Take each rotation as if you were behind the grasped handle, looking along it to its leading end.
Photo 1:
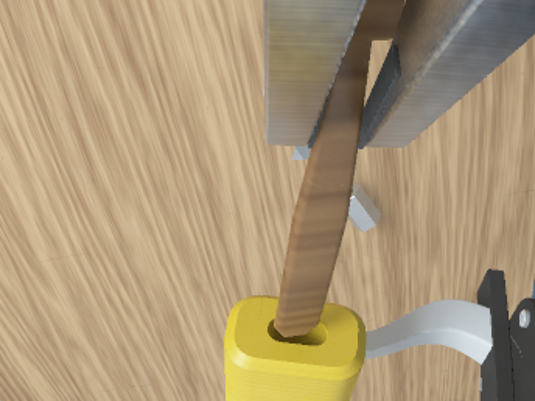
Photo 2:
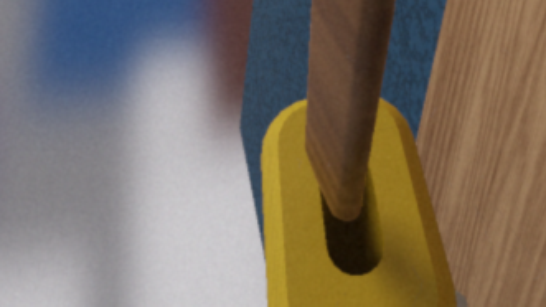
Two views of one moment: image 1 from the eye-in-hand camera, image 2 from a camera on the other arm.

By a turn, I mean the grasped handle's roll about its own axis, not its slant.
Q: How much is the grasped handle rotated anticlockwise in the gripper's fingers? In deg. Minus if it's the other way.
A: 11
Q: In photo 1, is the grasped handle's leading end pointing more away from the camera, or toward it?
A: away
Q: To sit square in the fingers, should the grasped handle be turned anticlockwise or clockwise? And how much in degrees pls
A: clockwise, 11°
